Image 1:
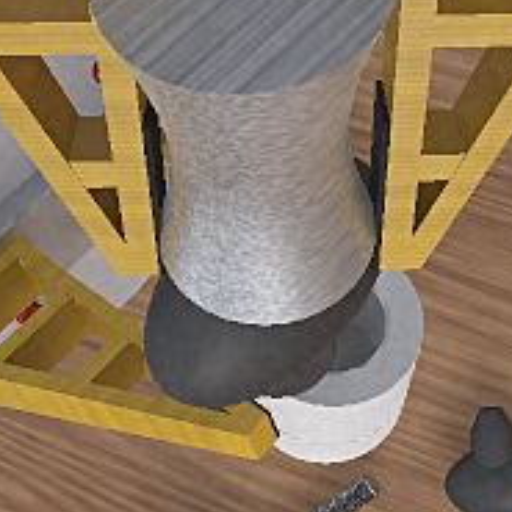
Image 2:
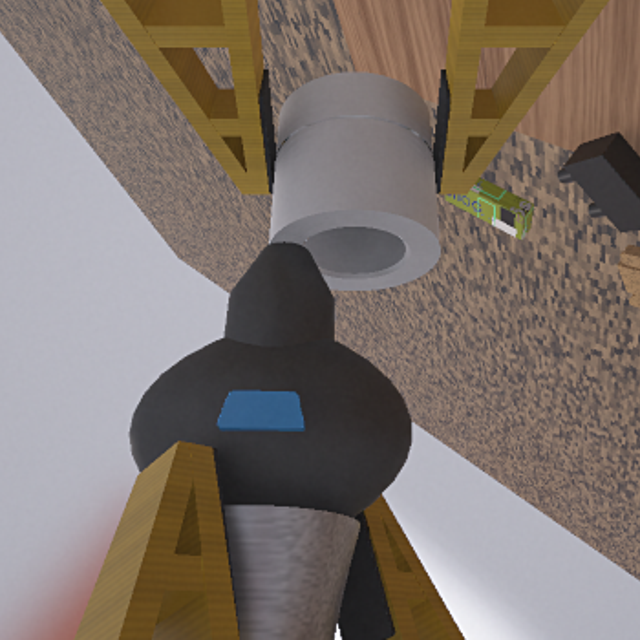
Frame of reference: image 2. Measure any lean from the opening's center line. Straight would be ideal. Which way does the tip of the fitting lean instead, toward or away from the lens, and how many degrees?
Away from the lens, 2.1°
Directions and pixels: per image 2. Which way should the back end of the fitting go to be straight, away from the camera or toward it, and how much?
Away from the camera, 2.1 degrees.
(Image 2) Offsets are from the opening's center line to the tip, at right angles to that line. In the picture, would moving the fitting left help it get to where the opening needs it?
No
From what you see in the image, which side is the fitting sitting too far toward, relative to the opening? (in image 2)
The left
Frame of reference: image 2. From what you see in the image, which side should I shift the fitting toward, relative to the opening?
The right
